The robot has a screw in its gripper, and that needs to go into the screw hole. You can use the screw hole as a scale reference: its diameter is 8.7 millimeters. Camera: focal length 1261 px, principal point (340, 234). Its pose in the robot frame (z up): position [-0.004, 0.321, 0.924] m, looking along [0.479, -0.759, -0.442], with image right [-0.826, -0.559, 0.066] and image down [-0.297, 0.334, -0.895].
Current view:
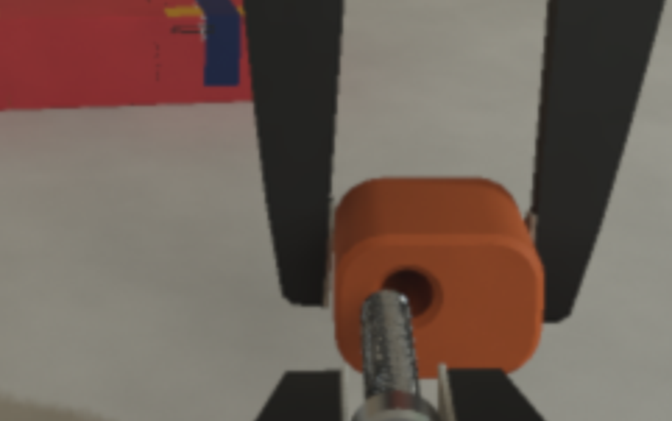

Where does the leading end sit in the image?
(384, 311)
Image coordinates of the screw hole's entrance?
(407, 298)
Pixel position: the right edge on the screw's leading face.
(408, 308)
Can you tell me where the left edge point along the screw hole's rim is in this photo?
(380, 301)
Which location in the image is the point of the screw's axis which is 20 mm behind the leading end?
(390, 369)
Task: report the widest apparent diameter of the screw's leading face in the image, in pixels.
48 px
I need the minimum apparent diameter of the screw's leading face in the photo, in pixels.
44 px
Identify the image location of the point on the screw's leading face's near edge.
(382, 289)
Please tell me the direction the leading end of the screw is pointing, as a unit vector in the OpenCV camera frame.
[-0.01, -0.36, 0.93]
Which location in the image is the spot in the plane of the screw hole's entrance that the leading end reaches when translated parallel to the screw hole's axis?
(384, 305)
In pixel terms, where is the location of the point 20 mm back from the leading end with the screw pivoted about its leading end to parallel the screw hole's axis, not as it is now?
(390, 369)
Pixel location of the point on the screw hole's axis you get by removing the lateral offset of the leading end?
(407, 304)
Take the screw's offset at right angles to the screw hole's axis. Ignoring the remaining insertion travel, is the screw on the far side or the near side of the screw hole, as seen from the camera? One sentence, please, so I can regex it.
It is on the far side.
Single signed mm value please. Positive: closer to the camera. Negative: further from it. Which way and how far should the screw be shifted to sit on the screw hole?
0.9
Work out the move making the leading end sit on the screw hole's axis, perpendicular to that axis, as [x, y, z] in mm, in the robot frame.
[-2.9, -2.1, 1.5]
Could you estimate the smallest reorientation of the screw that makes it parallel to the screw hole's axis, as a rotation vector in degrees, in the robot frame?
[0, 0, 0]
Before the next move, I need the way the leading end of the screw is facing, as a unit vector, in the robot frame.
[0.56, -0.83, -0.09]
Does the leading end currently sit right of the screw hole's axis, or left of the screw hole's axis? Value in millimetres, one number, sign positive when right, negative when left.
-3.8
